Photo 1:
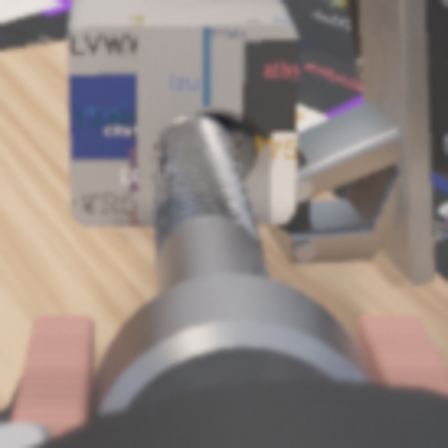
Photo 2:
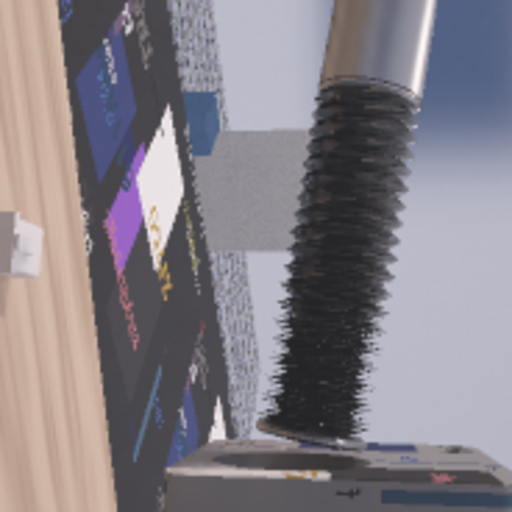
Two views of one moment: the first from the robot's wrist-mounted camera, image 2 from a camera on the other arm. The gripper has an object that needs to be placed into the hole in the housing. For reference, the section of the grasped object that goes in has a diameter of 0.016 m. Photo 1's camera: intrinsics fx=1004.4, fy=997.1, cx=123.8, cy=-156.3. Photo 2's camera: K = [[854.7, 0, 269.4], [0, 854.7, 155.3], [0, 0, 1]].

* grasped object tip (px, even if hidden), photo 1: [193, 154]
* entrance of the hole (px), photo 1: [215, 158]
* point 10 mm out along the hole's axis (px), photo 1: [220, 186]
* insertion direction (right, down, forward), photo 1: [0.00, -0.19, 0.98]
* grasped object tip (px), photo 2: [310, 439]
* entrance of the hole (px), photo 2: [291, 460]
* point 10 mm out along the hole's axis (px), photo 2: [292, 381]
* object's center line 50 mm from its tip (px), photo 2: [369, 94]
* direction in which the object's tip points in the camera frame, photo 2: [-0.19, 0.95, -0.23]
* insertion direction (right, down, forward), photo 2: [-0.02, 0.97, -0.23]
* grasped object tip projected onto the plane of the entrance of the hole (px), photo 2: [309, 457]
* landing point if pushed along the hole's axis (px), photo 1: [192, 148]

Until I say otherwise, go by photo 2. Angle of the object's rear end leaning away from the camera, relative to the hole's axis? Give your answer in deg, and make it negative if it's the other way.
1

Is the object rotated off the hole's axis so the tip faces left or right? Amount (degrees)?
left, 10 degrees

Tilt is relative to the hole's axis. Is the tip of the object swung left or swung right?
It's swung left.

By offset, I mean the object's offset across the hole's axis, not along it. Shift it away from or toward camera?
Toward

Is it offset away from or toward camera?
Away

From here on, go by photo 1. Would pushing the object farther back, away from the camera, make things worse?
No
